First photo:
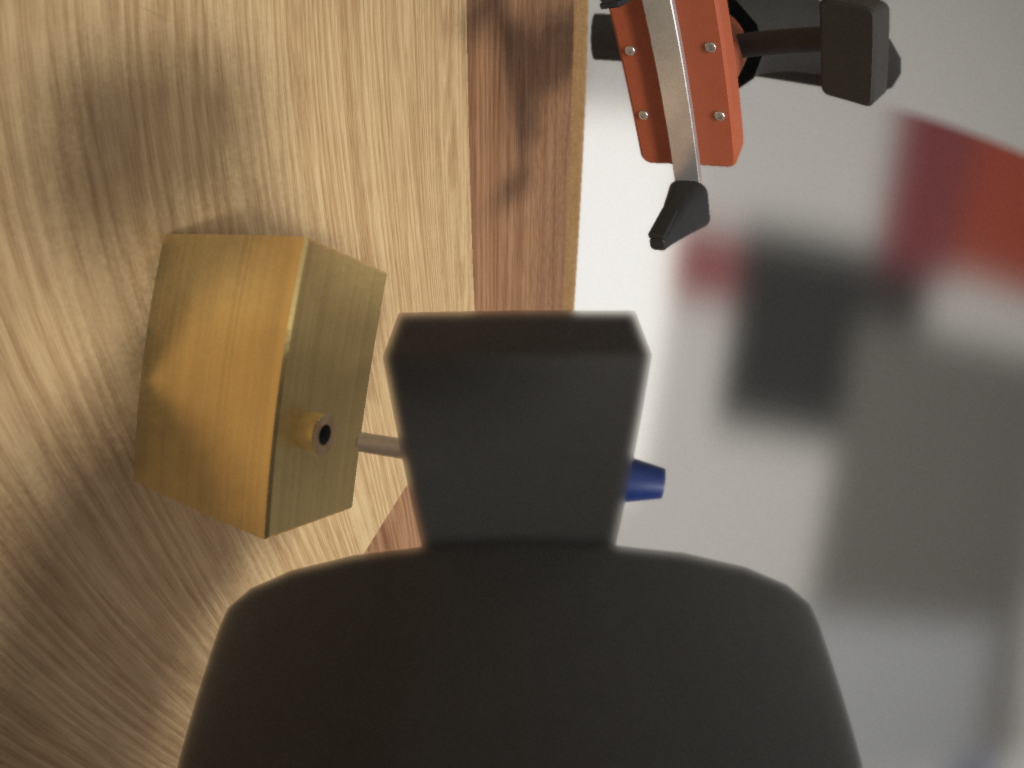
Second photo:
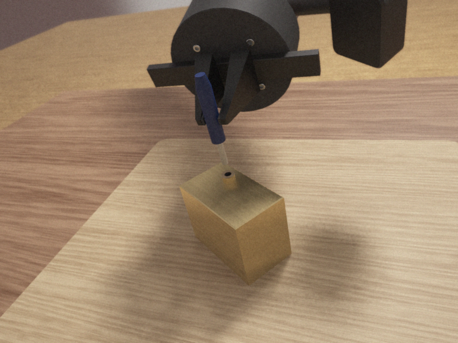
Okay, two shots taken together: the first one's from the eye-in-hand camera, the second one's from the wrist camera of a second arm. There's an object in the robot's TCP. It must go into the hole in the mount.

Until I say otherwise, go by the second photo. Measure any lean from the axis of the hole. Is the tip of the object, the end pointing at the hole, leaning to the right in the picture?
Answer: Yes
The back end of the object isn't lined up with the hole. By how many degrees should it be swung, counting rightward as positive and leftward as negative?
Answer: +2°
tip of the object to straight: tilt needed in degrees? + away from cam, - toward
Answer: -5°
